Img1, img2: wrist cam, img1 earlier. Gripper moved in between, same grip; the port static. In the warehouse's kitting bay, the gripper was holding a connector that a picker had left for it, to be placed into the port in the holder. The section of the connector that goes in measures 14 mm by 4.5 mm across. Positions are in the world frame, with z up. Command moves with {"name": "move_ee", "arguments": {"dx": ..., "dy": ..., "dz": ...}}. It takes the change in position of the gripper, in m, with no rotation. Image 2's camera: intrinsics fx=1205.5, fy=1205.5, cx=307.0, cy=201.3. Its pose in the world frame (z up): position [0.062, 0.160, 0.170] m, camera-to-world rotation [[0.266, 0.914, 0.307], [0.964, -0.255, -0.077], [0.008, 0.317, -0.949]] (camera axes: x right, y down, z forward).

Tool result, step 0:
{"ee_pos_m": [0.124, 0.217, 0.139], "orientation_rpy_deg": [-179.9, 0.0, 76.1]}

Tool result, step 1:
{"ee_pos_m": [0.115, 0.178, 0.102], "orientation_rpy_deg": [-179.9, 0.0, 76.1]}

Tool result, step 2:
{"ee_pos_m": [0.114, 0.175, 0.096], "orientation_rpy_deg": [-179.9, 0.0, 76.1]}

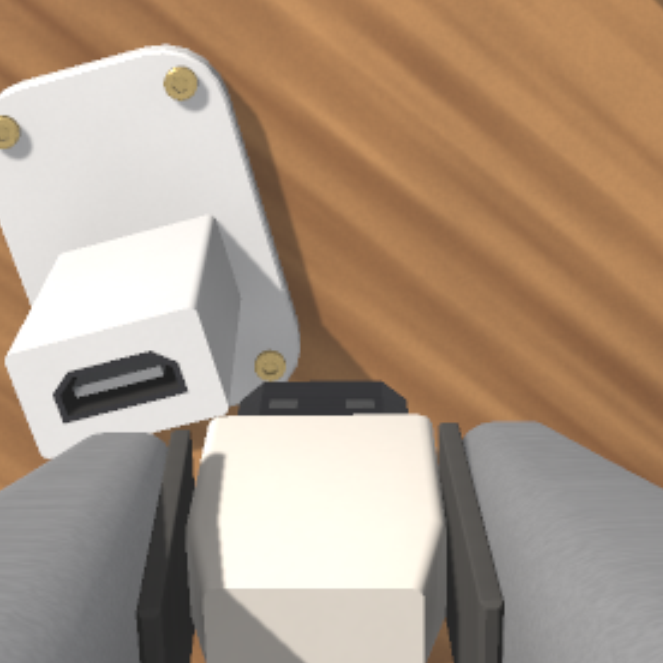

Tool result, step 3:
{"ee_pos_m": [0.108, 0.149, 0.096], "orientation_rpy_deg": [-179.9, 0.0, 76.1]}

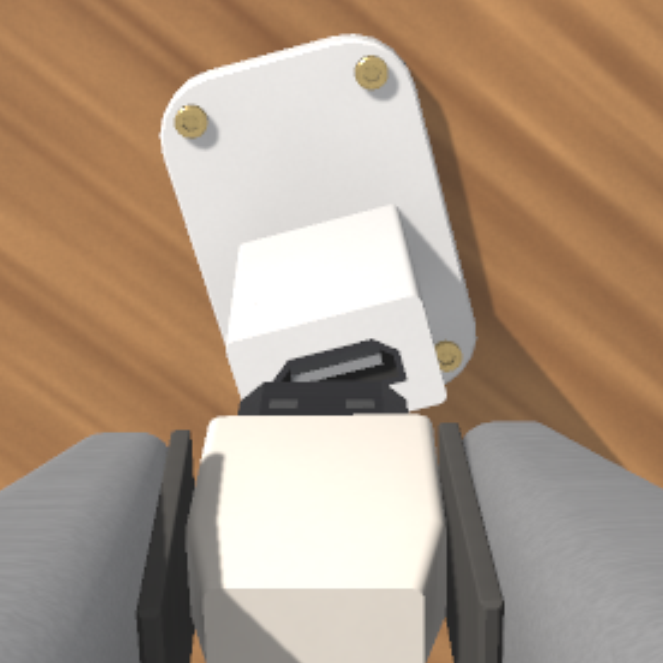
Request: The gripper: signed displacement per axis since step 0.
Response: [-0.016, -0.068, -0.043]
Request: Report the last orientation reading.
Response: [-179.9, 0.0, 76.1]
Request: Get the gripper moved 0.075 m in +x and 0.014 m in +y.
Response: {"name": "move_ee", "arguments": {"dx": 0.075, "dy": 0.014, "dz": 0.000}}
